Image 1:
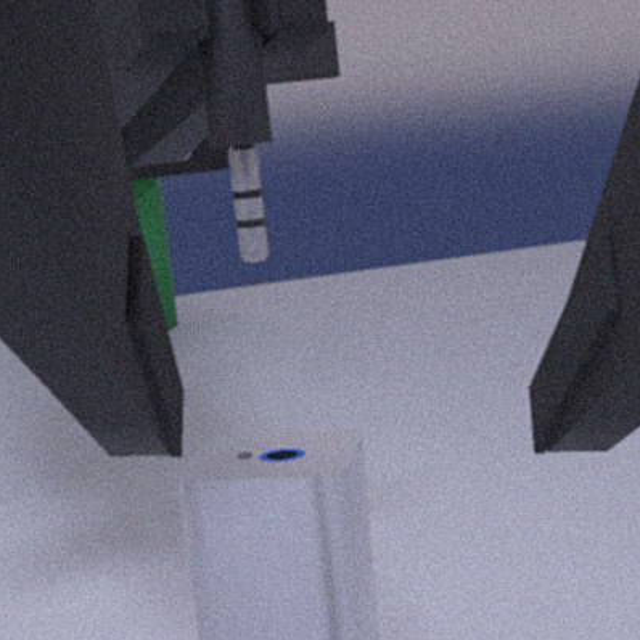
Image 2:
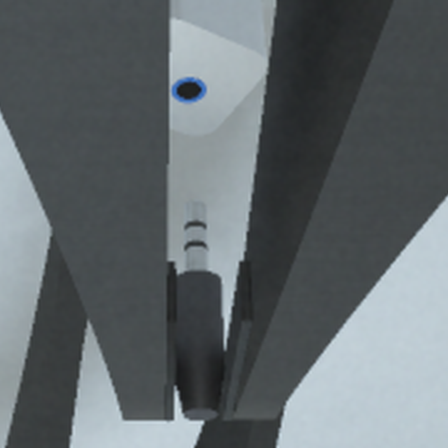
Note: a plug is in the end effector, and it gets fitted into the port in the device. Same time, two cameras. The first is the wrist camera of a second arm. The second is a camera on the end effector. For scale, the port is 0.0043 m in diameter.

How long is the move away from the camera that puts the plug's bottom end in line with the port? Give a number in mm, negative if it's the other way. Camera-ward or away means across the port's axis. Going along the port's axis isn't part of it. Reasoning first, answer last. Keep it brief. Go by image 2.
Image 2: tip at (194, 204), port at (188, 90)
Image 1: tip at (255, 260), port at (282, 455)
Let g be the gap along the axis, d the offset away from image 2's camera, and s the offset to the right in image 2
s ≈ 0.2 mm
In image 2 it looks 16.6 mm out along the axis: 0.75 g + 0.66 d = 16.6
In image 1 it looks 24.6 mm out along the axis: 0.96 g - 0.25 d + 0.09 s = 24.6
Solving: g = 24.8 mm, d = -3.0 mm
Answer: 3.0

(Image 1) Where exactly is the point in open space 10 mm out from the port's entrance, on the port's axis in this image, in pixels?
(274, 379)

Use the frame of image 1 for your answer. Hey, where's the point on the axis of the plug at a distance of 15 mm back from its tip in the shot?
(240, 136)

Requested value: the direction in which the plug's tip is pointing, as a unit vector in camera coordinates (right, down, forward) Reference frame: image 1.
[0.11, 0.95, 0.28]

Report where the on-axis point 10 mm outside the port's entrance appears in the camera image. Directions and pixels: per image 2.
(190, 138)

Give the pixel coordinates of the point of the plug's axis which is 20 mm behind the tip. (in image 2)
(197, 318)

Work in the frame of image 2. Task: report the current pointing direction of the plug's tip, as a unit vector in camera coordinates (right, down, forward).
[-0.01, -0.94, 0.34]

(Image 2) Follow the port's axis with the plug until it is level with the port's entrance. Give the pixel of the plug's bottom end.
(189, 78)

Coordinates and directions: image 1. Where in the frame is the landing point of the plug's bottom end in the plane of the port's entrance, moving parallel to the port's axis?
(275, 450)
